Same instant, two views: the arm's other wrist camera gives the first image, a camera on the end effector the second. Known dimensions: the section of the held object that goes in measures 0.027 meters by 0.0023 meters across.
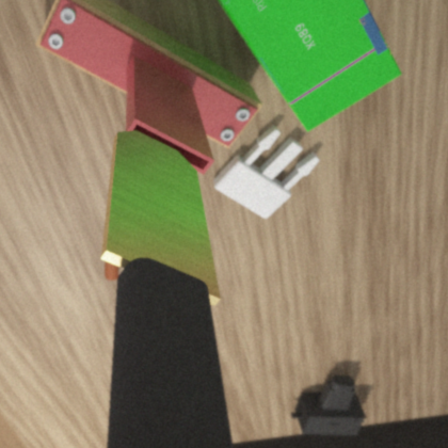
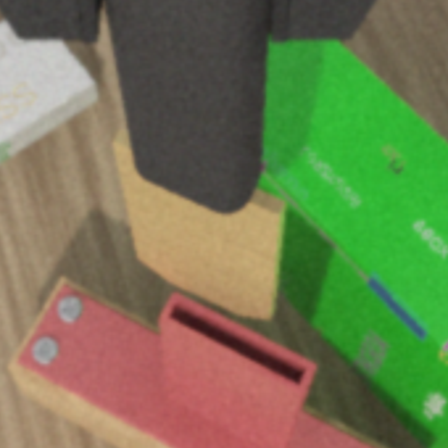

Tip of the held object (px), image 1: [155, 142]
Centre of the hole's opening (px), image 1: [170, 147]
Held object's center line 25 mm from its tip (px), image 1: [157, 186]
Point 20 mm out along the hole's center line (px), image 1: [175, 179]
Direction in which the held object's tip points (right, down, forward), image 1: [0.04, -0.56, 0.83]
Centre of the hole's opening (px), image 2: [236, 342]
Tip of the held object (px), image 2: [206, 296]
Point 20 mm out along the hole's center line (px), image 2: [239, 311]
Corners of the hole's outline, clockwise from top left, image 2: [177, 300], [307, 368], [299, 385], [167, 317]
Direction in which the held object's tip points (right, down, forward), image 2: [0.04, 0.49, 0.87]
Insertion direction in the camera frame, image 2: [0.01, 0.49, 0.87]
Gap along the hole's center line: 8.6 mm
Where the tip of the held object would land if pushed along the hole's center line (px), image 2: [206, 309]
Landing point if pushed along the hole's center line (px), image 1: [154, 129]
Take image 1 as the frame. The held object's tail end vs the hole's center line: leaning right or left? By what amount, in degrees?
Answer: Left, 1°
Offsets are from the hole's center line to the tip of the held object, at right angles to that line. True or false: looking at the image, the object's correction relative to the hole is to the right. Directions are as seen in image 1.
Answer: True
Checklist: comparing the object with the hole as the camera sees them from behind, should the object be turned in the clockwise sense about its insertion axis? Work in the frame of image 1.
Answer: Yes
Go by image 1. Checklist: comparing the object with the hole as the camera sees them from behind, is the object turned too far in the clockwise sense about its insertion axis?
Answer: No
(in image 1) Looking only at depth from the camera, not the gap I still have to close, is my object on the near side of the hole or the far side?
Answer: It's on the near side.
